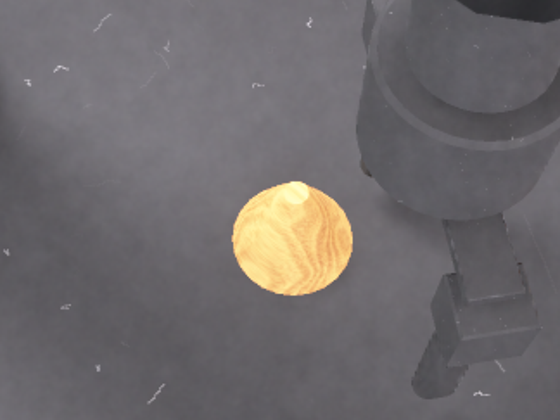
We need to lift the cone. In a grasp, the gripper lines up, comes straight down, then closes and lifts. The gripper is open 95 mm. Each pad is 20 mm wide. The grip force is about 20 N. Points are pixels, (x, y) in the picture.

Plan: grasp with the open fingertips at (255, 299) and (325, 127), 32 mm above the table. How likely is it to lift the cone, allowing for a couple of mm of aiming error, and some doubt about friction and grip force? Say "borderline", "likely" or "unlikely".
likely
